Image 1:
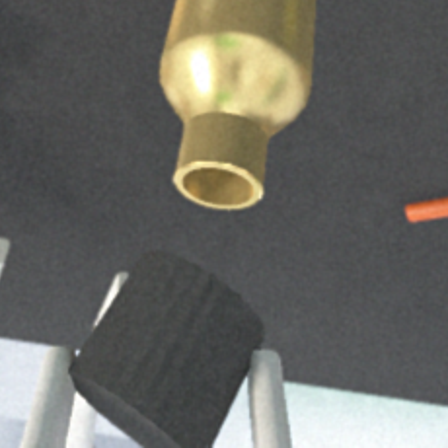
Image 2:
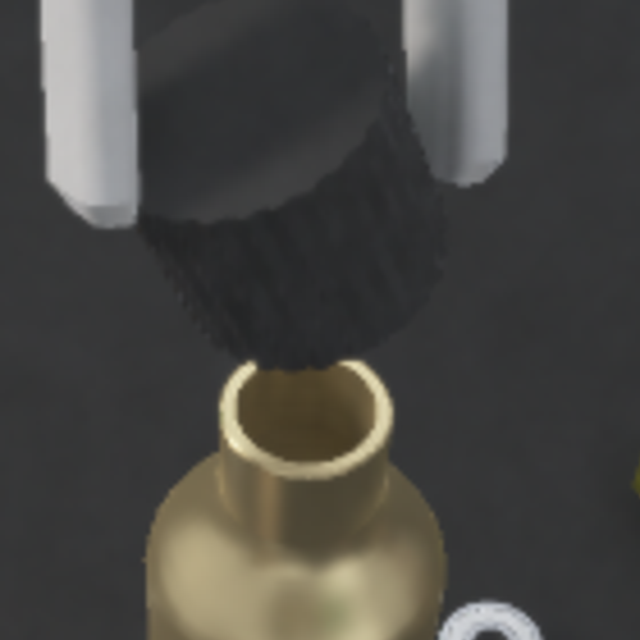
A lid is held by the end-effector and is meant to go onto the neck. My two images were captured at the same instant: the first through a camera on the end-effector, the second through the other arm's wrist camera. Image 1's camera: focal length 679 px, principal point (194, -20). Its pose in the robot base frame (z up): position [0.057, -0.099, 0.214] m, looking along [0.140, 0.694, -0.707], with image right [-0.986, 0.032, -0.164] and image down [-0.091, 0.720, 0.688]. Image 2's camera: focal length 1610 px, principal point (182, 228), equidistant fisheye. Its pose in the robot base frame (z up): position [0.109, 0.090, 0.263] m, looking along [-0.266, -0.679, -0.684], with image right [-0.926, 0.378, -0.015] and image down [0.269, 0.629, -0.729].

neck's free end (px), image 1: (217, 187)
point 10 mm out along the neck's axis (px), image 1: (209, 242)
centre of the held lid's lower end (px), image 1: (200, 296)
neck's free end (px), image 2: (306, 407)
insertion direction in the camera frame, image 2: [0.01, 0.73, 0.68]
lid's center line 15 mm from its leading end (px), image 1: (147, 392)
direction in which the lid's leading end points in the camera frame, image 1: [0.50, -0.61, 0.61]
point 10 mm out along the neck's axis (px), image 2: (311, 330)
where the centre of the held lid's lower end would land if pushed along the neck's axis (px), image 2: (305, 407)
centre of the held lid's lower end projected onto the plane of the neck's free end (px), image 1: (217, 187)

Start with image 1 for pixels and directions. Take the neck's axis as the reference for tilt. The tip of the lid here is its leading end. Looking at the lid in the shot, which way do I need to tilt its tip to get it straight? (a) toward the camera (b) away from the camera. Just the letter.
b

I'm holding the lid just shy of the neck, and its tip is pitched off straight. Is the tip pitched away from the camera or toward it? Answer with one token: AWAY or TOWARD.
TOWARD
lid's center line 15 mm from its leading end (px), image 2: (256, 136)
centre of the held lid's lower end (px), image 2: (315, 255)

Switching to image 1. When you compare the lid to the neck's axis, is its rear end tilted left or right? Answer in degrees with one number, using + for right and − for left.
-21

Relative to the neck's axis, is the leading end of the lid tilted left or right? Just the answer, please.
right

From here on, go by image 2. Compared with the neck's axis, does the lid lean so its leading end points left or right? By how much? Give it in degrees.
right, 18°
